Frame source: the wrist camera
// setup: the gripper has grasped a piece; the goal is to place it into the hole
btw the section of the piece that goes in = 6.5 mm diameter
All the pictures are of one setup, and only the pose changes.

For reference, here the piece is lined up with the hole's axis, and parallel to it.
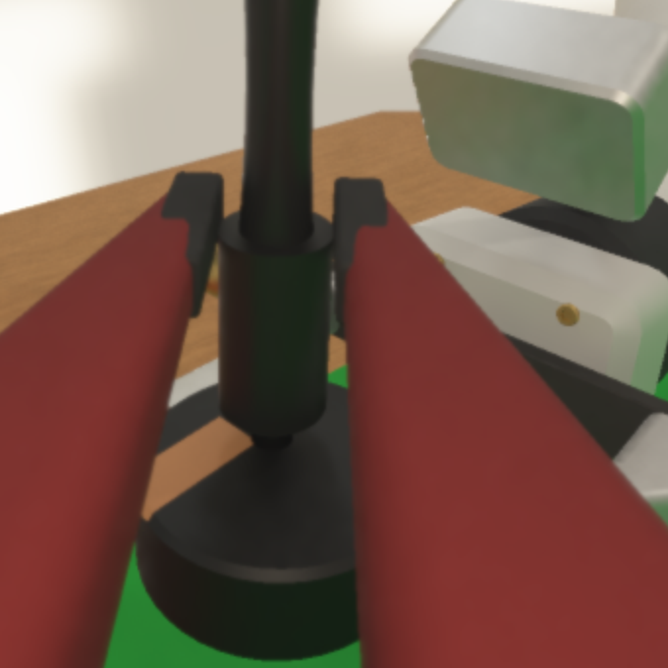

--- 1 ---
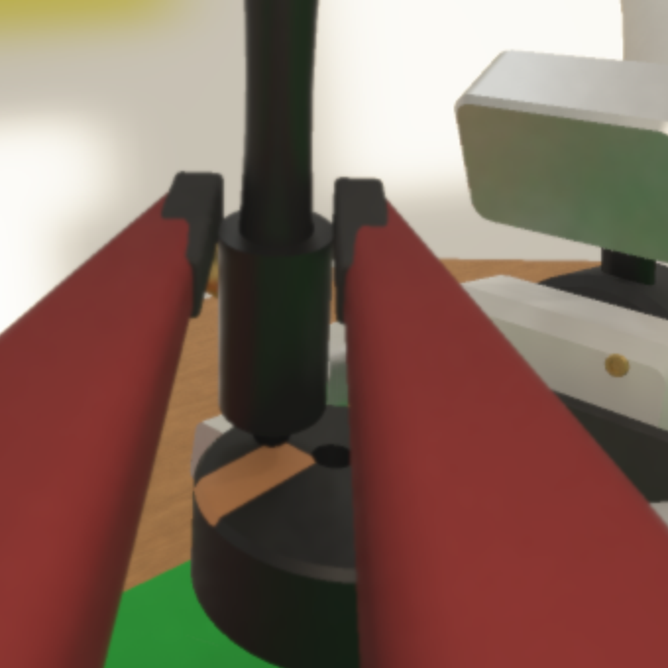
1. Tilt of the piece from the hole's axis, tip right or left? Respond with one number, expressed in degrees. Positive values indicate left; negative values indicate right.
-1
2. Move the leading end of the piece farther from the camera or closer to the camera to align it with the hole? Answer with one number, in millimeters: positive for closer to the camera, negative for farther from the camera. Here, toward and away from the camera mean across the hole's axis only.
3.7
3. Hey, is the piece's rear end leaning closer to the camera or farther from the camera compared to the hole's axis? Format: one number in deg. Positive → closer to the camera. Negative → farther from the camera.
10

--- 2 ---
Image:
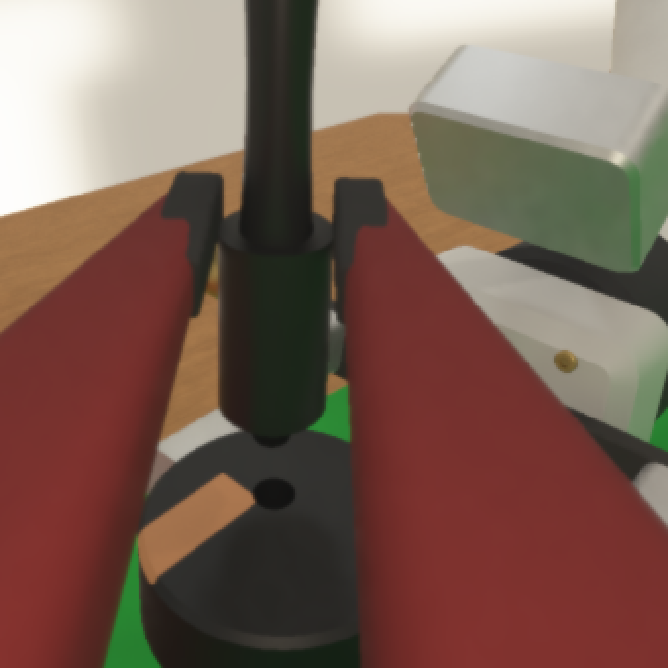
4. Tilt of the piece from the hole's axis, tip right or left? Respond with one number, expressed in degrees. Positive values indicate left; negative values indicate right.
0
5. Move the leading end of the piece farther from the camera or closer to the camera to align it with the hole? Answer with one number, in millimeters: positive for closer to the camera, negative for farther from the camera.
1.3
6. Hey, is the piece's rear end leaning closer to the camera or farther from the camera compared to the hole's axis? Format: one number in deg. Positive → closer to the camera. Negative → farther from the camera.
0

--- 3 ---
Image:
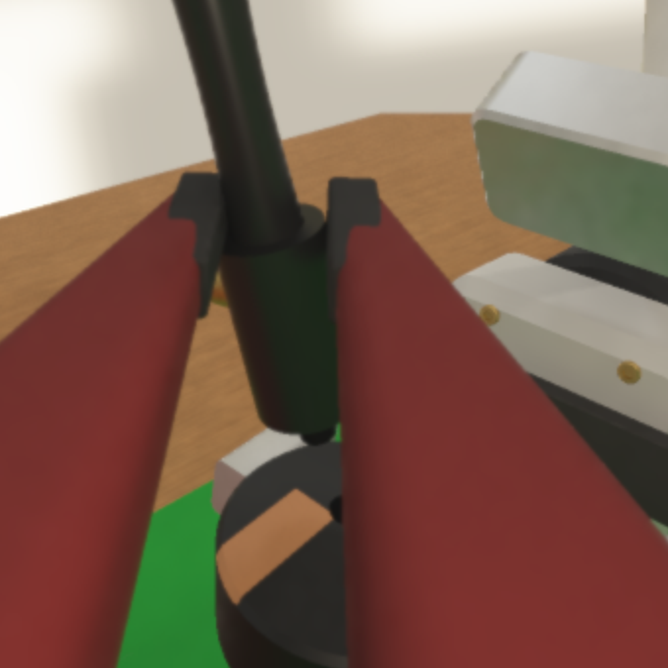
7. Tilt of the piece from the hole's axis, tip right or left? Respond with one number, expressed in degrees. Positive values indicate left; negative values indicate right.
-14
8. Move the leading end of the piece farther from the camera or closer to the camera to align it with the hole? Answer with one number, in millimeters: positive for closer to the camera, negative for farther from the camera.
3.0

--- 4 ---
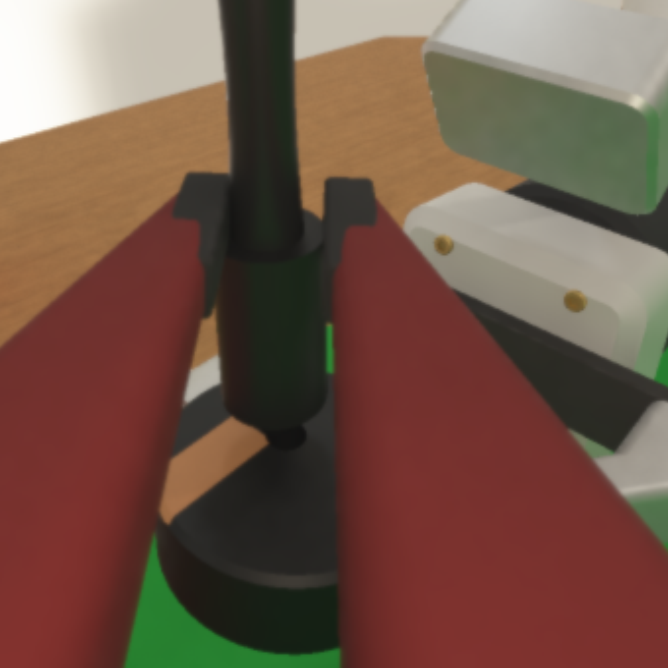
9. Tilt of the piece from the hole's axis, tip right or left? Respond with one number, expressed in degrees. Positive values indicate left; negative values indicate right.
-3
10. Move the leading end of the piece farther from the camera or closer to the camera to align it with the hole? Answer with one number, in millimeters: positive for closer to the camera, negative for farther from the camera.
0.2
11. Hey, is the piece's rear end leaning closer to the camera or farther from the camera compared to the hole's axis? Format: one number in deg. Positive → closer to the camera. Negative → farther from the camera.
0

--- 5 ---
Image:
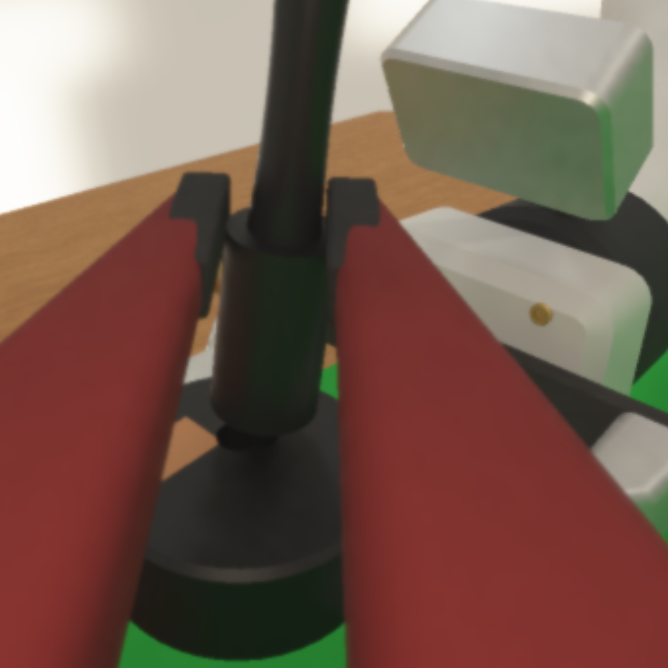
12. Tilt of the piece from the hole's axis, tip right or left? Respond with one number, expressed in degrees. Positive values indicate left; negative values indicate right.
5
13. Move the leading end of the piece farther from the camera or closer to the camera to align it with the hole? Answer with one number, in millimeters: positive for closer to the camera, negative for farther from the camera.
-0.2

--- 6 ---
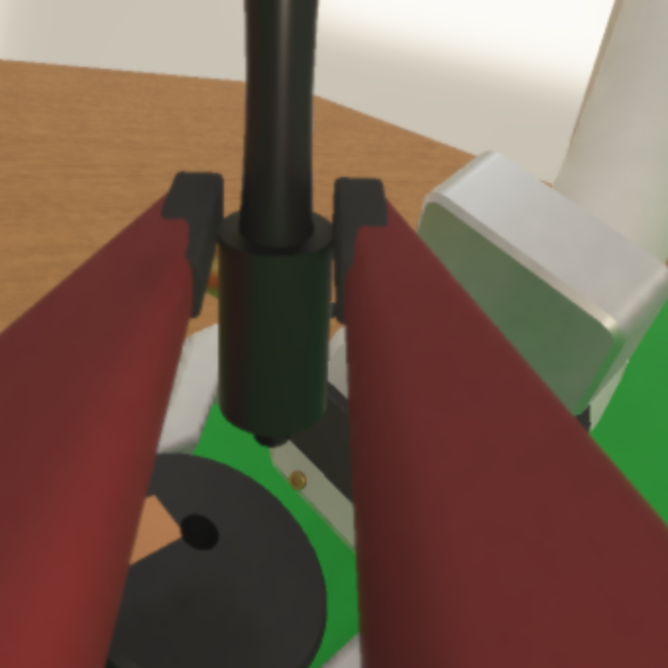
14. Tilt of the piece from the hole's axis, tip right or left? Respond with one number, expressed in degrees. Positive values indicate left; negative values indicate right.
-21
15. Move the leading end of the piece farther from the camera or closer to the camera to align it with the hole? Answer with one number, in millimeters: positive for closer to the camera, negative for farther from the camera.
4.4

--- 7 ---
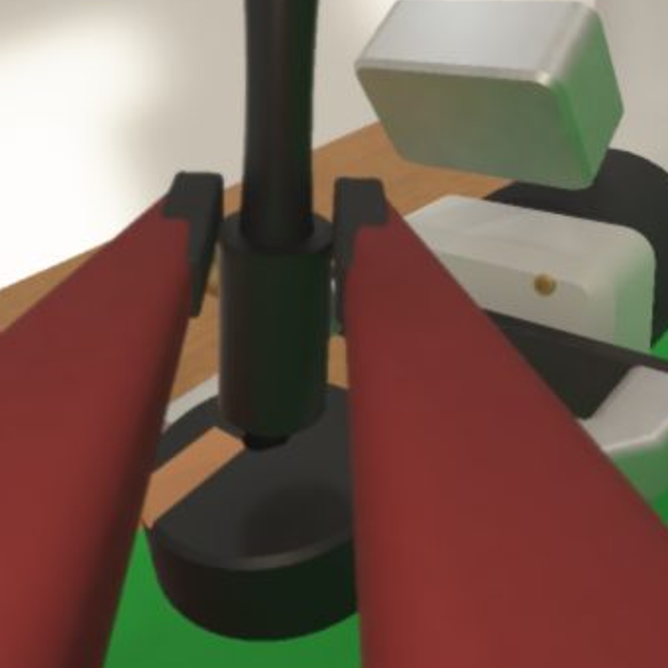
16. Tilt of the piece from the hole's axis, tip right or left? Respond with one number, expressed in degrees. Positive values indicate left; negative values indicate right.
9
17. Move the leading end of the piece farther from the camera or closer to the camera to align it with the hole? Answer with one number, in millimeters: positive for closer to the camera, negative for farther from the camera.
-10.3
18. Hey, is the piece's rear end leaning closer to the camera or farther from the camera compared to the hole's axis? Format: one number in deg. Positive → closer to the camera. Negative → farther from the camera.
2
